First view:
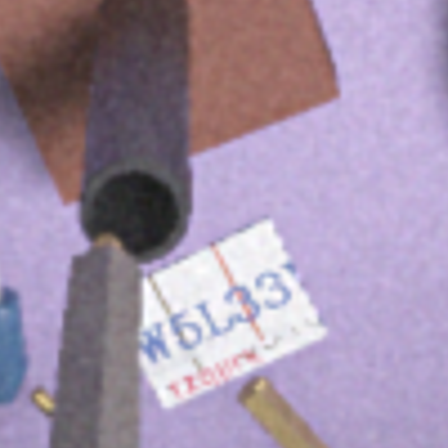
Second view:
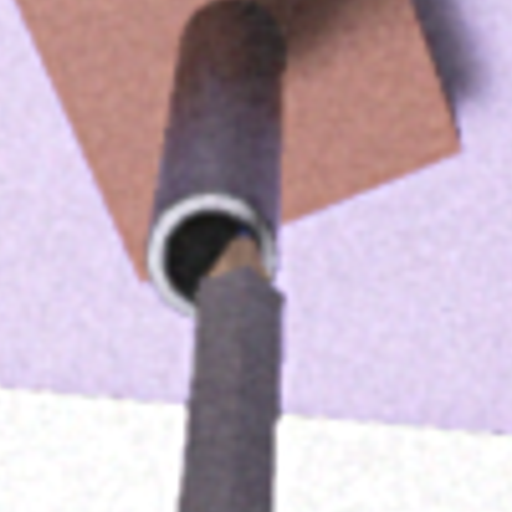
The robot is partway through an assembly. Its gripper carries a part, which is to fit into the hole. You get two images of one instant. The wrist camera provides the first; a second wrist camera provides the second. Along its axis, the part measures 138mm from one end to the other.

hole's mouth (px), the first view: (134, 213)
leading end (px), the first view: (107, 235)
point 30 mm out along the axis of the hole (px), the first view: (129, 314)
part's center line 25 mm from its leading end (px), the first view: (102, 301)
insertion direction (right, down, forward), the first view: [0.04, -0.59, 0.80]
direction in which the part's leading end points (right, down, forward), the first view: [0.03, -0.52, 0.86]
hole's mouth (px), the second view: (212, 259)
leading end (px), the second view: (244, 233)
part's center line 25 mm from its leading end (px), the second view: (236, 341)
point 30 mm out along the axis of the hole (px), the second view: (201, 365)
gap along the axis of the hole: 0 mm
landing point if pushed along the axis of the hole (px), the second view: (244, 232)
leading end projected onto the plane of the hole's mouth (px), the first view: (107, 234)
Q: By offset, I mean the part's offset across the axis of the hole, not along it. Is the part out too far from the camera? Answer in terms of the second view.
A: No
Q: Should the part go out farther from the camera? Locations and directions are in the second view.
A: Yes
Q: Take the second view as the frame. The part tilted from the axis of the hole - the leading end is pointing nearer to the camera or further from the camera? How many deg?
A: 5 deg nearer
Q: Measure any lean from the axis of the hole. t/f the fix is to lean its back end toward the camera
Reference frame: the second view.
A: true
